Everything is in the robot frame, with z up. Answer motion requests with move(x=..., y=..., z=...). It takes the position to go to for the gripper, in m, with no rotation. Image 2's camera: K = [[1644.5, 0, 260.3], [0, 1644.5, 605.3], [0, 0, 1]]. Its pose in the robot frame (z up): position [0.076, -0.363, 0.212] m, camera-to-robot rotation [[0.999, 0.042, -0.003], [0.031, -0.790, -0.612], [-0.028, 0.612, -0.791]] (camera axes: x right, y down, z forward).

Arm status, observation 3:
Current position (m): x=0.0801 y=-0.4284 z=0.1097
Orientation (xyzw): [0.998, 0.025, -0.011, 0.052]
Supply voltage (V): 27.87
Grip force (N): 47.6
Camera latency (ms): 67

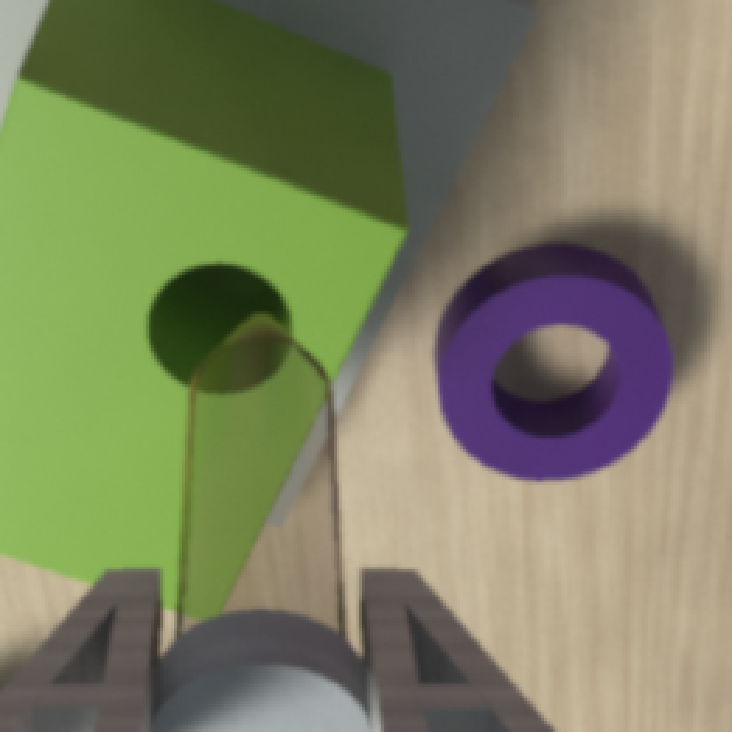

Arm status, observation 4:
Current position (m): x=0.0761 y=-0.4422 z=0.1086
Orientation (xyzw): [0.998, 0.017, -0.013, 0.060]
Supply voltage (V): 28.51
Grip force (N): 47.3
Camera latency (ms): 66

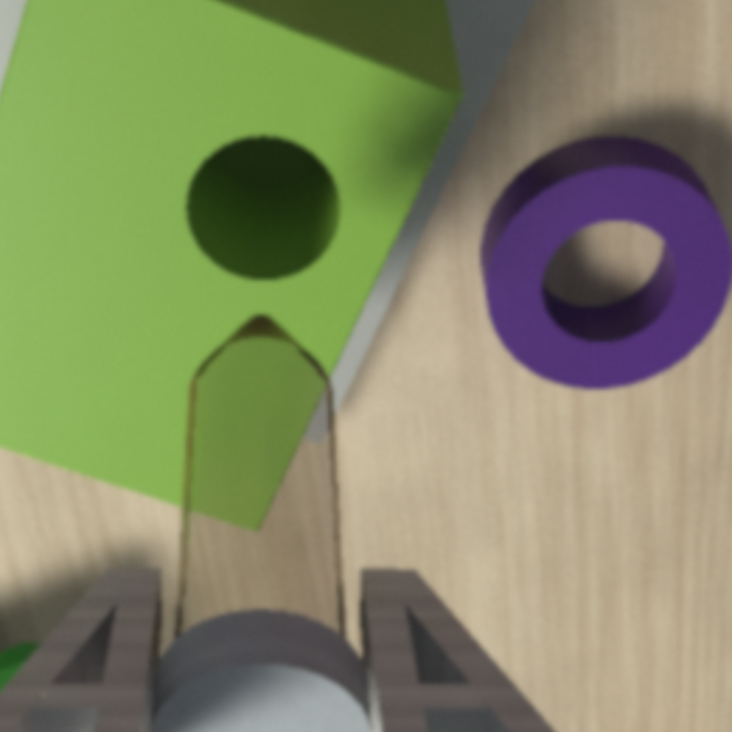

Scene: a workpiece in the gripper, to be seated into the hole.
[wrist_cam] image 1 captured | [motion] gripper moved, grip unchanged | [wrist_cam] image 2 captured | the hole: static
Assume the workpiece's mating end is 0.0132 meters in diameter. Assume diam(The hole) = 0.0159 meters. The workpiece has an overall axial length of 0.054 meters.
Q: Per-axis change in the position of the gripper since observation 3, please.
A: x=-0.0040 y=-0.0138 z=-0.0011
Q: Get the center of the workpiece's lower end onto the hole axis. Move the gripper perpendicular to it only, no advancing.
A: move(x=0.0757, y=-0.4379, z=0.1086)
